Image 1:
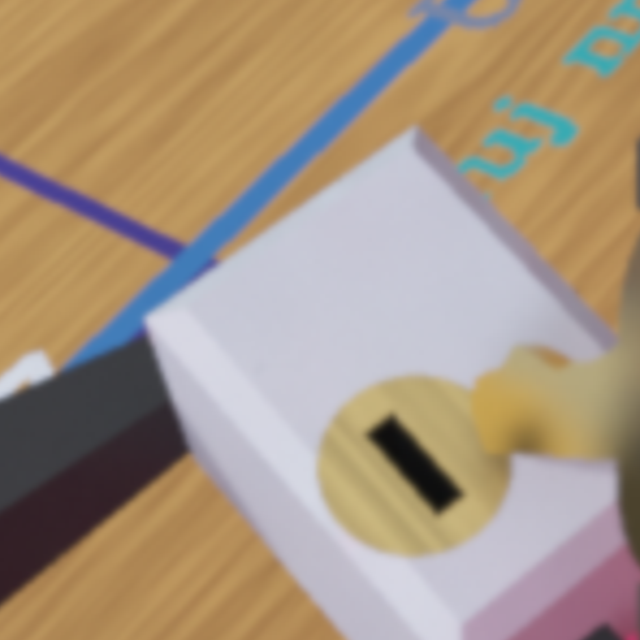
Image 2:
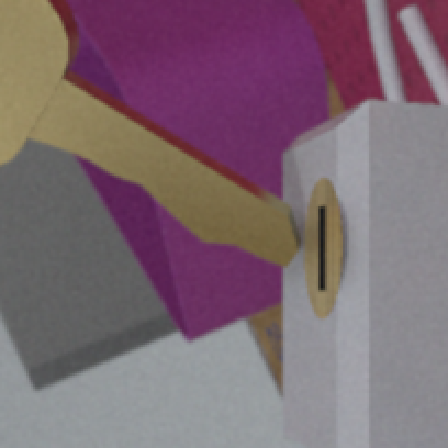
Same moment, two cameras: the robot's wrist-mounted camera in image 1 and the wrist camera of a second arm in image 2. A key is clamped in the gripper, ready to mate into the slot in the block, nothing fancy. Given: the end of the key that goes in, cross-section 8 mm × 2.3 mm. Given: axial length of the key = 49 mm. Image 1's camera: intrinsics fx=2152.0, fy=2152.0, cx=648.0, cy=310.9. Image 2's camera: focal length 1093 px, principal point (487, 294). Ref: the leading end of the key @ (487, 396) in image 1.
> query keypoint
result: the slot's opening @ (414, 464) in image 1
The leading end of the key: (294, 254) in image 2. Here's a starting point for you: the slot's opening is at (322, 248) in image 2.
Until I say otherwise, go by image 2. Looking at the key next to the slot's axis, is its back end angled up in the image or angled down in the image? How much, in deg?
30° up

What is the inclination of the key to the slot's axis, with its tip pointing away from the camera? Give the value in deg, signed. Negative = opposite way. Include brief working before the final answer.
If it were straight, the key would be seen about 76° from end-on
It's seen about 80° from end-on
Its back end leans 80 - 76 = 4° away from the camera, so its tip points toward the camera
=> -4

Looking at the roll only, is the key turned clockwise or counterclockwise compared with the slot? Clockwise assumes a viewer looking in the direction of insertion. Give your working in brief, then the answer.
Across its tip, its midline runs from (287, 262) to (300, 245)
Matched to the slot, that would run from (288, 264) to (299, 244)
So it's rolled about 37° clockwise
=> clockwise

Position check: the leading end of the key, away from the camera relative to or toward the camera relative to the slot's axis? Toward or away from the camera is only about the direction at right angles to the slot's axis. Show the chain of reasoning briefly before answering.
Image 2: tip at (294, 254), slot at (322, 248)
Image 1: tip at (487, 396), slot at (414, 464)
Let g be the gap along the axis, d the offset away from image 2's camera, and s the offset downward in image 2
s ≈ 0.6 mm
In image 2 it looks 2.9 mm out along the axis: 0.96 g + 0.27 d = 2.9
In image 1 it looks 5.7 mm across the axis (right is positive): 0.85 d - 0.52 s = 5.7
Solving: g = 1.0 mm, d = 7.1 mm
=> away

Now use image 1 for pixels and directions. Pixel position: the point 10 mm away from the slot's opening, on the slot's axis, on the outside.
(409, 410)

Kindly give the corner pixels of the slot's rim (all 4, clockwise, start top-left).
(362, 434), (392, 411), (467, 494), (437, 518)

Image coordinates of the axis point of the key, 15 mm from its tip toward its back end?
(564, 396)

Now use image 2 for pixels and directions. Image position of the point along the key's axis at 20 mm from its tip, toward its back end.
(119, 149)

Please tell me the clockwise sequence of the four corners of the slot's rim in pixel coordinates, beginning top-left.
(318, 206), (326, 204), (326, 290), (318, 290)

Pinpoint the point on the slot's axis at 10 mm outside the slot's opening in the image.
(220, 246)

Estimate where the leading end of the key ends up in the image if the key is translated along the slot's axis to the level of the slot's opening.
(304, 254)

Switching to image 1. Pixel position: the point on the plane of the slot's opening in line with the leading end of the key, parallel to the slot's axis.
(487, 402)
